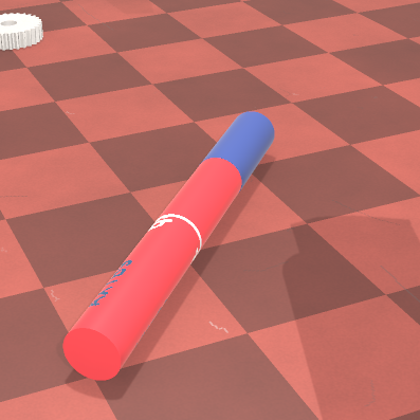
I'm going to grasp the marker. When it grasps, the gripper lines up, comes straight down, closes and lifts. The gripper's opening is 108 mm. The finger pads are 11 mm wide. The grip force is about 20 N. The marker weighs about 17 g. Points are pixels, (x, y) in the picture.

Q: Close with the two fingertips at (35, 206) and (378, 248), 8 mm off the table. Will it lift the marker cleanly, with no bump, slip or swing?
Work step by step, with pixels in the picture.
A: Way in: clear.
The fingers overlap it by 8 mm from their tips.
Width at the pads: 16 mm
Once gripped, the pads press on it about 5° from head-on.
Weight: about 17 g
Center of mass: (188, 221), 3 mm horizontally from the middle of where it's gripped
The pads can hold that.
Answer: Yes
